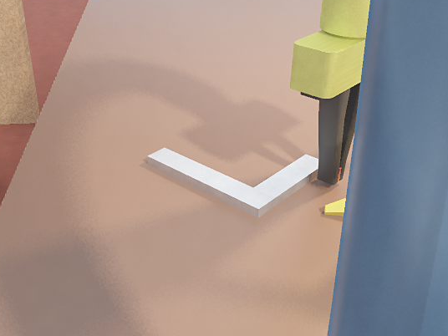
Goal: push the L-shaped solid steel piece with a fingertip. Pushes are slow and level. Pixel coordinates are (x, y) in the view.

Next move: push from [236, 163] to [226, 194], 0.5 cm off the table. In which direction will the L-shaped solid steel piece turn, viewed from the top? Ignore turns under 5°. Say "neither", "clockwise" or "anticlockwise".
anticlockwise
